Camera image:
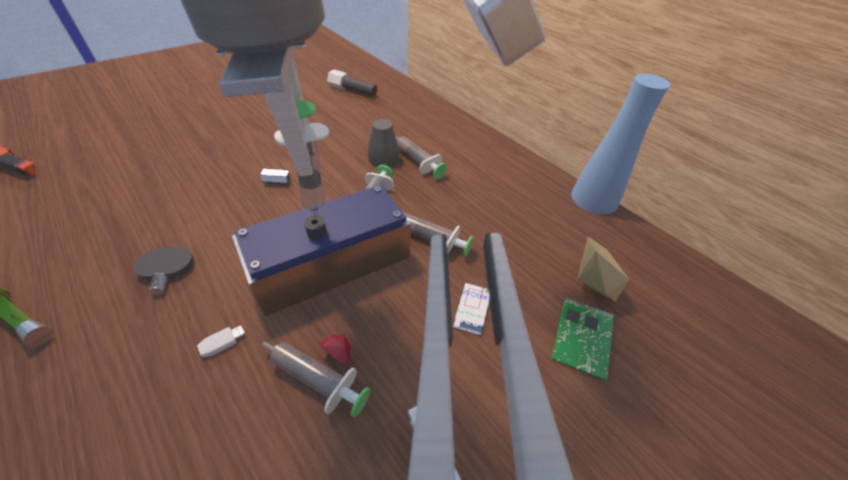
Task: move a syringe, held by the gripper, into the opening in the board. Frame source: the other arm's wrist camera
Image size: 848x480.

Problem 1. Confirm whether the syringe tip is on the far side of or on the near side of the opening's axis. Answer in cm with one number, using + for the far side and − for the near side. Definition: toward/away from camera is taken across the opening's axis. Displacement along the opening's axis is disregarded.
-0.23
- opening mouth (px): [314, 222]
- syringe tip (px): [316, 217]
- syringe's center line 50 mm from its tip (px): [306, 155]
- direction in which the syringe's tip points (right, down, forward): [-0.09, 0.69, 0.72]
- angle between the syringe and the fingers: 6.9 degrees
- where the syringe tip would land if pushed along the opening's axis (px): [317, 223]
